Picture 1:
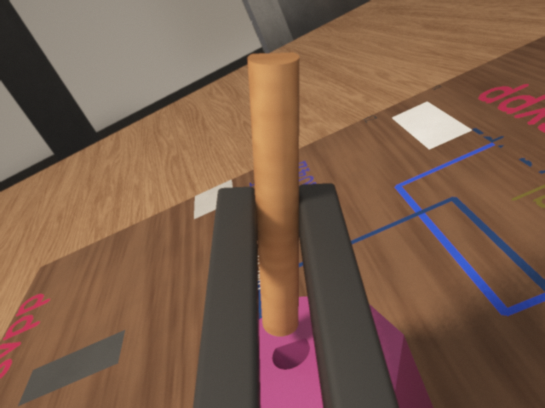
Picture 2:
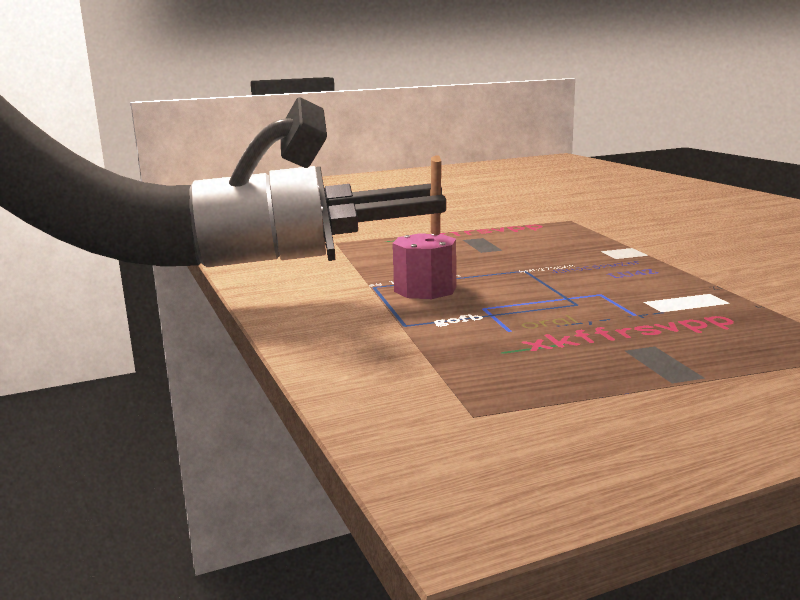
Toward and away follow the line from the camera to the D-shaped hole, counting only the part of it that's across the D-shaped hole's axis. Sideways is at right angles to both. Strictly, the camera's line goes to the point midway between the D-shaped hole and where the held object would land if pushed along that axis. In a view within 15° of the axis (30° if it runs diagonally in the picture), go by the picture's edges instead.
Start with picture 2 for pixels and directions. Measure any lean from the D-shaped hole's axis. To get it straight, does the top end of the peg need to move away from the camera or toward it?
Away
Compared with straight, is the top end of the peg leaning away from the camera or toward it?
Toward
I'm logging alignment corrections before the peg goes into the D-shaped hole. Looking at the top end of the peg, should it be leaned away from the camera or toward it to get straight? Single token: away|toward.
away
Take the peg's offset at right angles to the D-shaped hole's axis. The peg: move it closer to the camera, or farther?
Closer
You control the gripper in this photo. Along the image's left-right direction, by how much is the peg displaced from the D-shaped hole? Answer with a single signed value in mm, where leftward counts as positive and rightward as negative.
-4.7 mm
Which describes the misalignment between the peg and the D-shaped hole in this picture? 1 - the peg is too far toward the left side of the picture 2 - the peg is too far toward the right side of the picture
2
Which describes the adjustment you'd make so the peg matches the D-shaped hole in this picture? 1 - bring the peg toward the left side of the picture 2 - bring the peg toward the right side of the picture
1
